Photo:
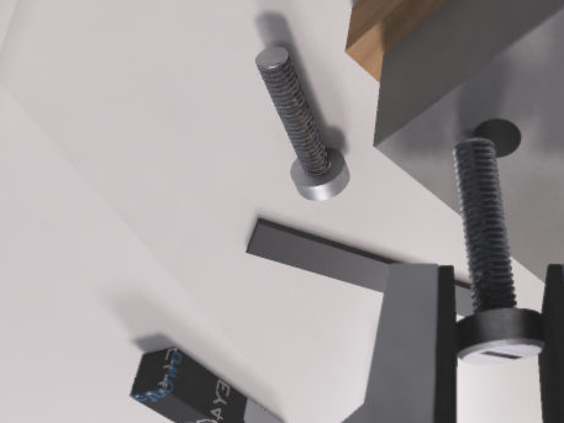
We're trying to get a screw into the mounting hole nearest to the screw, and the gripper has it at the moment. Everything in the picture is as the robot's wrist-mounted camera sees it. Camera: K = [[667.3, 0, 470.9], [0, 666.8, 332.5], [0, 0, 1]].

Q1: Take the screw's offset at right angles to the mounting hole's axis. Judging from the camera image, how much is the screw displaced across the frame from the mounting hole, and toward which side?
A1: 4 mm toward the left
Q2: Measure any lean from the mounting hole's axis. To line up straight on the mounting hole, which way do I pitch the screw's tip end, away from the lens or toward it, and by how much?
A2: Away from the lens, 18°
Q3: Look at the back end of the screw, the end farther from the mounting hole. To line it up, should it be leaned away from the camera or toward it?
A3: Toward it
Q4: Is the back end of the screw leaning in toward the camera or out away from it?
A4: away
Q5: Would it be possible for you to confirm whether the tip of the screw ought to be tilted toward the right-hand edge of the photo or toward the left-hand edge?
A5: It ought to be tilted toward the right-hand edge.
